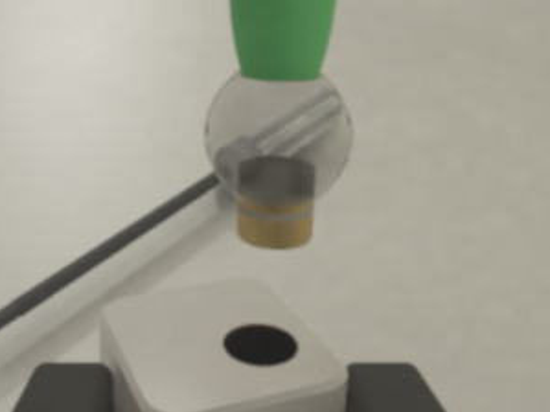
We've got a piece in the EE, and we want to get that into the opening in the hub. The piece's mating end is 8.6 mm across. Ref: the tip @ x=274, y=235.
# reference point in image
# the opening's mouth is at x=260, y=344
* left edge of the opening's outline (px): x=224, y=341
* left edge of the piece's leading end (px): x=238, y=233
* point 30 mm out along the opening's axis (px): x=270, y=108
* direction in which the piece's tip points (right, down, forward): [-0.01, 0.97, 0.22]
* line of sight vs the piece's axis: 68°
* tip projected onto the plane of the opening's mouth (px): x=269, y=353
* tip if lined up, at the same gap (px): x=265, y=228

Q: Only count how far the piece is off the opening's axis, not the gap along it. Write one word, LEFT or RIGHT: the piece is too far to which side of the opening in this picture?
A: RIGHT

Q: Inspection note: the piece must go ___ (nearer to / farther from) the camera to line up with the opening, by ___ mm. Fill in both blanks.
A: Farther from, 1.7 mm

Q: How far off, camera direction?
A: 1.7 mm too close to the camera.

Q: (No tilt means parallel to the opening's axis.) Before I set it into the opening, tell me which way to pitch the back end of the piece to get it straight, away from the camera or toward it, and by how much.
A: Toward the camera by 3°

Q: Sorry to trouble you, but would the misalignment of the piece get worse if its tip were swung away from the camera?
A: No
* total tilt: 3°
